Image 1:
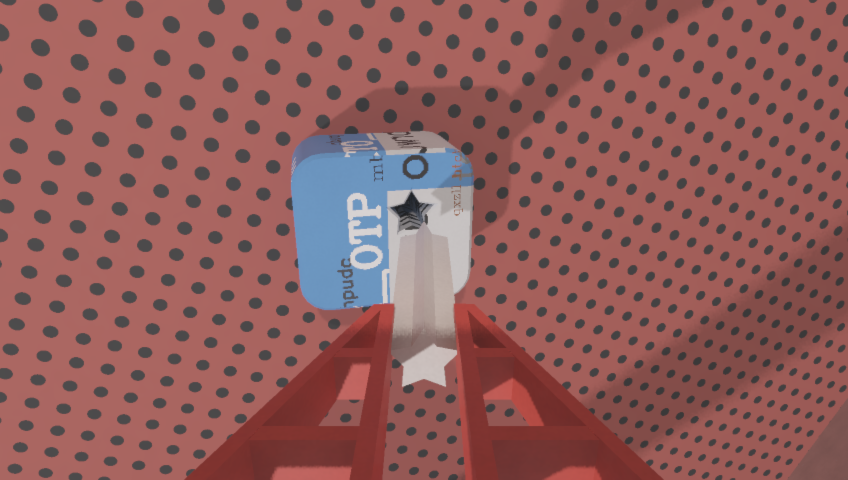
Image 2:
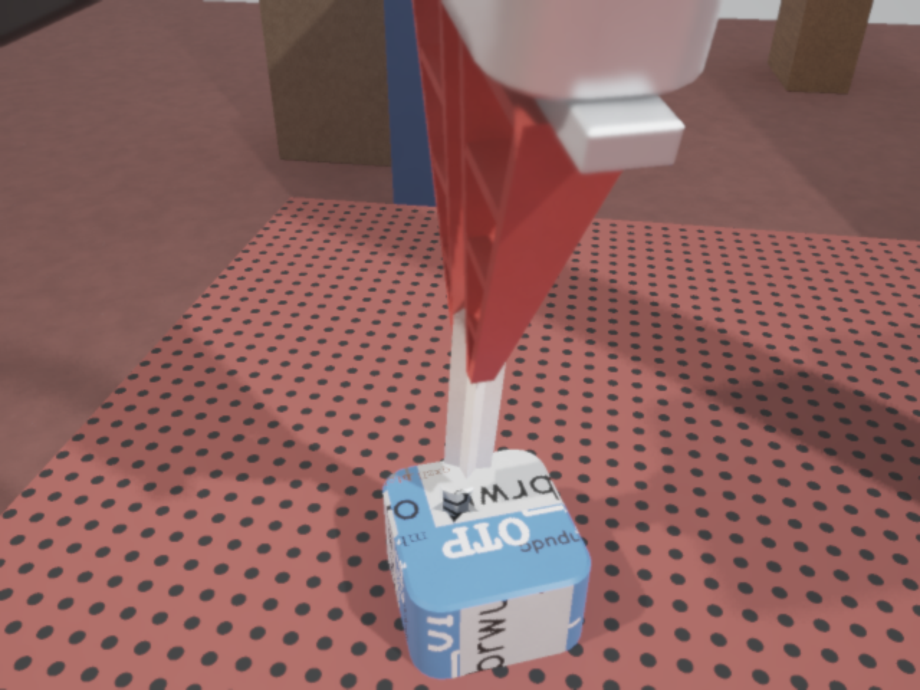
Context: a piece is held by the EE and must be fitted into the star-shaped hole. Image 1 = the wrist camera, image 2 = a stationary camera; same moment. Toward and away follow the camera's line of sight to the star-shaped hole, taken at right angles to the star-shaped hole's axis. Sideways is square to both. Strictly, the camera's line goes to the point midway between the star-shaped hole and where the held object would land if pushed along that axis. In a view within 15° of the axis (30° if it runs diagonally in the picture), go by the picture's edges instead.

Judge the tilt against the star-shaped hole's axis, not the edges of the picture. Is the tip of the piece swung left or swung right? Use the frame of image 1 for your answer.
It's swung right.

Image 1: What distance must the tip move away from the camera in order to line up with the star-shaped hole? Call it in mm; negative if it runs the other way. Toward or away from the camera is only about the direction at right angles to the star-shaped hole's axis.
-3.3

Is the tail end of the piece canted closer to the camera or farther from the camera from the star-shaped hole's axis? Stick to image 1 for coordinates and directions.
closer

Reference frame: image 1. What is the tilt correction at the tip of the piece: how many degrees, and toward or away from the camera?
6° toward the camera
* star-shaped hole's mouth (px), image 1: (412, 213)
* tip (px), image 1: (423, 244)
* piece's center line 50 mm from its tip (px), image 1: (423, 335)
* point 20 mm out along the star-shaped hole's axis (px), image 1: (426, 235)
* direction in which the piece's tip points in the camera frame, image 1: [0.00, -0.37, 0.93]
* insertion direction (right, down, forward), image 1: [-0.22, -0.36, 0.91]
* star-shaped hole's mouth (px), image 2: (455, 503)
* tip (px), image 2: (468, 459)
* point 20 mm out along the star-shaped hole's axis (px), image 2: (455, 452)
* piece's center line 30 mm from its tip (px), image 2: (474, 391)
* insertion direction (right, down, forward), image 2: [0.00, 0.83, 0.55]
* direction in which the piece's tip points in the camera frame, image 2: [-0.05, 0.70, 0.71]
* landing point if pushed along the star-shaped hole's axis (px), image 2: (467, 500)
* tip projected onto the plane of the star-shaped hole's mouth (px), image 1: (412, 224)

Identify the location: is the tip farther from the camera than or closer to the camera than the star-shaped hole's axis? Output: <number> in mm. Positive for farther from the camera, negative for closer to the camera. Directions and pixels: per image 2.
1.0

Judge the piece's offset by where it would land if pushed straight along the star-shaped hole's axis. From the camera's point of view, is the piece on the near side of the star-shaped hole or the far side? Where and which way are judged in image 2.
The far side.

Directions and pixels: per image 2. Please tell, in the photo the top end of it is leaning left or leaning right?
right

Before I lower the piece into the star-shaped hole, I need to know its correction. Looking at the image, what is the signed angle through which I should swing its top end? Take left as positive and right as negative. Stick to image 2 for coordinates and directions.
3°
